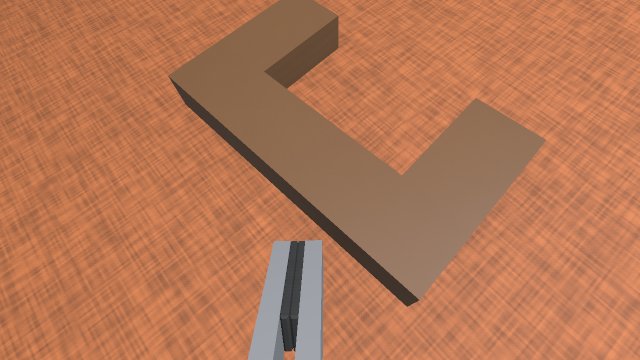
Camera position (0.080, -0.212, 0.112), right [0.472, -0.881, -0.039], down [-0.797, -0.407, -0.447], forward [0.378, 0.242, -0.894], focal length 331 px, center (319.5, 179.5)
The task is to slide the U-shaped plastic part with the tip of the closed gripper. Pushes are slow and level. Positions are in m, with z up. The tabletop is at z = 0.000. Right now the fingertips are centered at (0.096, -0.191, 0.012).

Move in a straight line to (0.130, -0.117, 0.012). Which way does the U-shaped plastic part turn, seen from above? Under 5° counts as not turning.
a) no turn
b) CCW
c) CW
a

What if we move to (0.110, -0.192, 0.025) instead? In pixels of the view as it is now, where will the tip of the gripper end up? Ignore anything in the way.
(320, 201)

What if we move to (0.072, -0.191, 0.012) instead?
(256, 332)
